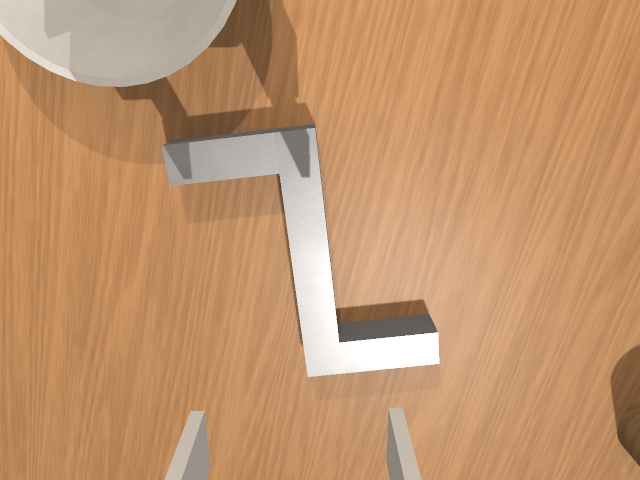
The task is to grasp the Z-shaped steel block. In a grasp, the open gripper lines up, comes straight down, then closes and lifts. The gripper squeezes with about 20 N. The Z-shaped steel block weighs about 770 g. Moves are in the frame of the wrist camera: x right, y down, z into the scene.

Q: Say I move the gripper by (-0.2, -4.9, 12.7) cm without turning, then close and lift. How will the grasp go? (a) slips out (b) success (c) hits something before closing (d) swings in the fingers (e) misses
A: b

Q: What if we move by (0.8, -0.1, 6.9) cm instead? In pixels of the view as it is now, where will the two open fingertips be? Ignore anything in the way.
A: (265, 366) and (383, 364)

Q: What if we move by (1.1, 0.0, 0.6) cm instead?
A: (250, 427) and (421, 425)
